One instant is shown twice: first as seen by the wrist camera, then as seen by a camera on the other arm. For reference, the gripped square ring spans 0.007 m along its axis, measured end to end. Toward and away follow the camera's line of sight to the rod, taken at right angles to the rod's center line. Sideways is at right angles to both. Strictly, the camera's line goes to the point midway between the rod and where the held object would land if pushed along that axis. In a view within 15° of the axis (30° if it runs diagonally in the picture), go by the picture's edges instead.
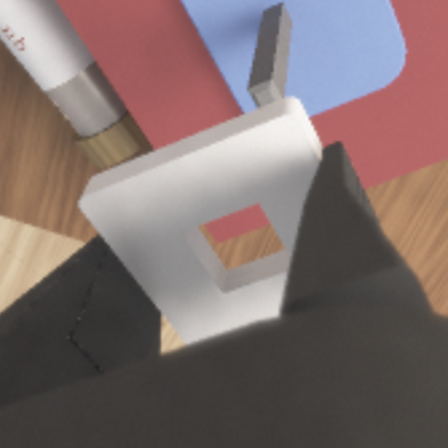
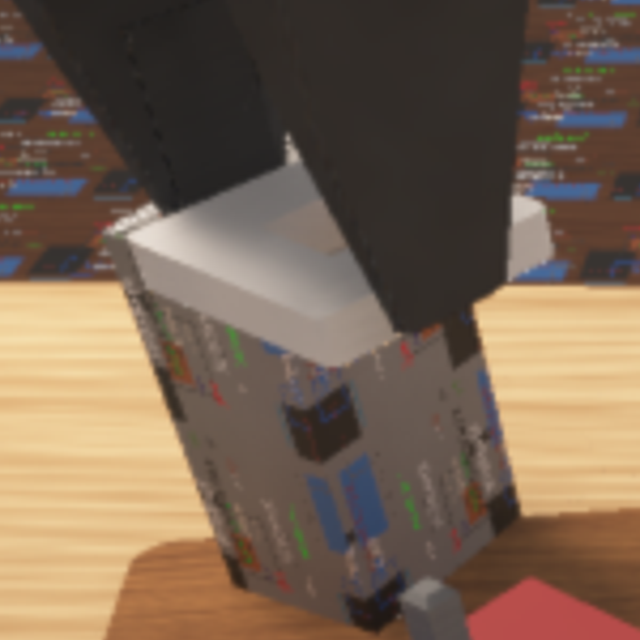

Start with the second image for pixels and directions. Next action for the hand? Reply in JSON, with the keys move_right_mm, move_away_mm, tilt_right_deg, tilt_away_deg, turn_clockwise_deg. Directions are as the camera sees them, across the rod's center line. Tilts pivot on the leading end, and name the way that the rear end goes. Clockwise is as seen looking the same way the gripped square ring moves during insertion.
{"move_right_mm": -2.0, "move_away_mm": 0.5, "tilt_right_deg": 0, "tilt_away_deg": 0, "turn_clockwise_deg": 0}
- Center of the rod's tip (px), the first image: (265, 98)
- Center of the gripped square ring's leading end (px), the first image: (243, 228)
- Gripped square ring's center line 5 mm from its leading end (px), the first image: (241, 244)
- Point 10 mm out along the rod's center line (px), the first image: (262, 117)
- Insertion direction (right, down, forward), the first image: [-0.04, -0.62, 0.78]
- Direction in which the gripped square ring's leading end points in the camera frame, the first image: [-0.04, -0.62, 0.78]
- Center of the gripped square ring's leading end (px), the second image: (352, 271)
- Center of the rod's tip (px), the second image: (426, 587)
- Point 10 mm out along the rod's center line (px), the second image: (410, 531)
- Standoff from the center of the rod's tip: 51.0 mm
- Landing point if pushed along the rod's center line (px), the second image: (440, 585)
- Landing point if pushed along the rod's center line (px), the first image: (262, 106)
